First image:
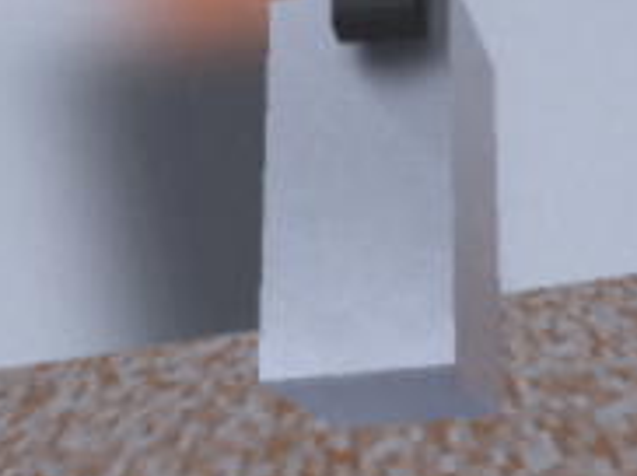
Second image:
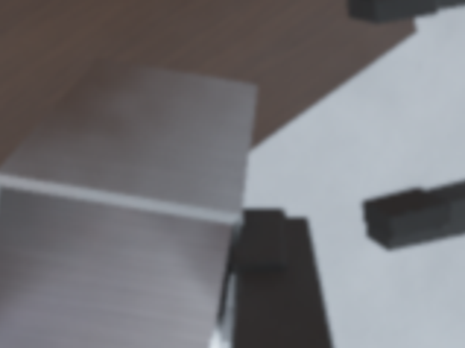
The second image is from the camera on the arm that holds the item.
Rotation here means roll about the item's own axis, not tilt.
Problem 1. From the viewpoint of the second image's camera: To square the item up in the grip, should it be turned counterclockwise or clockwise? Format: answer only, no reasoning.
counterclockwise
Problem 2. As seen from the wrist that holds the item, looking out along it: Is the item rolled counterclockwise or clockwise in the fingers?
clockwise
